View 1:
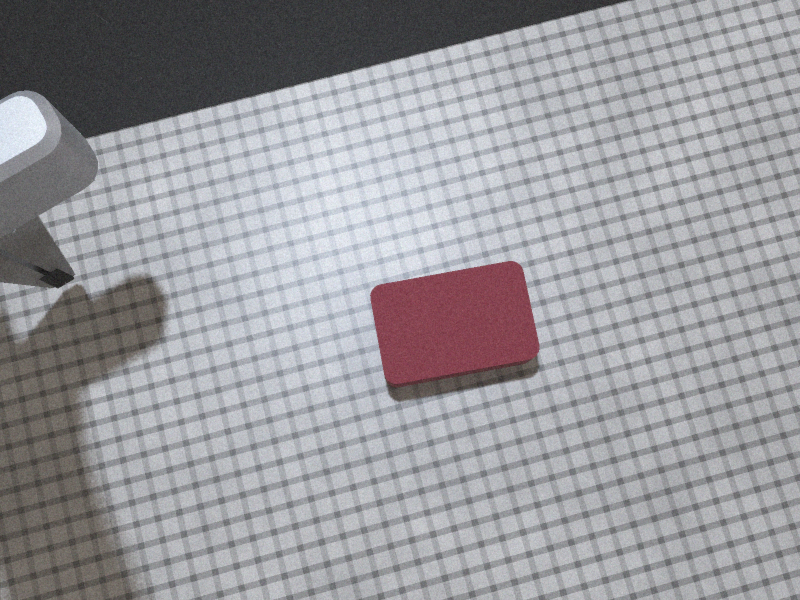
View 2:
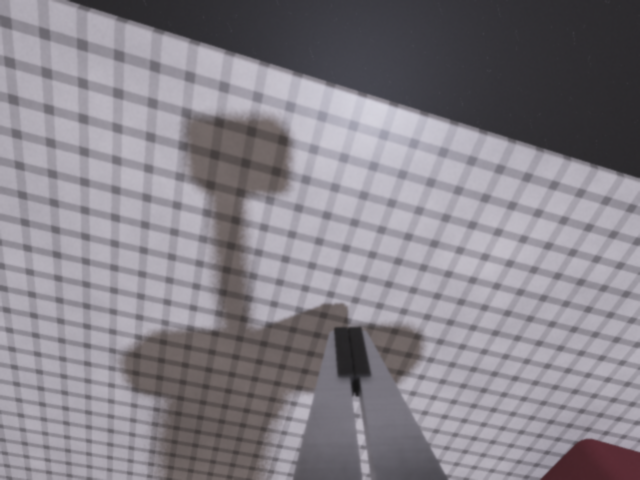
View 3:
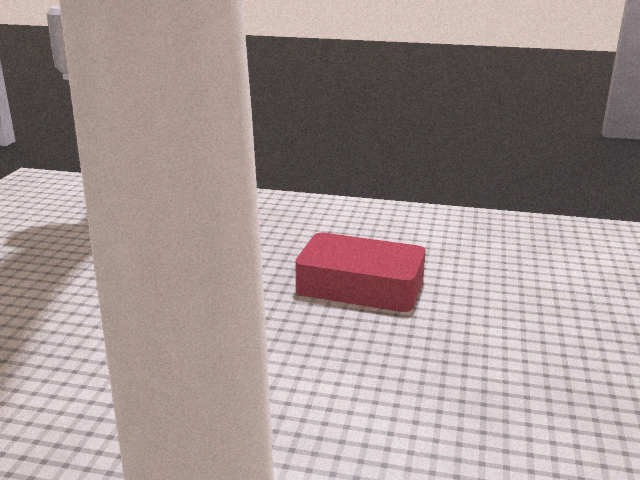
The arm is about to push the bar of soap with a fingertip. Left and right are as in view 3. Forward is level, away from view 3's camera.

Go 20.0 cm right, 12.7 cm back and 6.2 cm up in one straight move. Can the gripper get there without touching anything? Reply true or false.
true
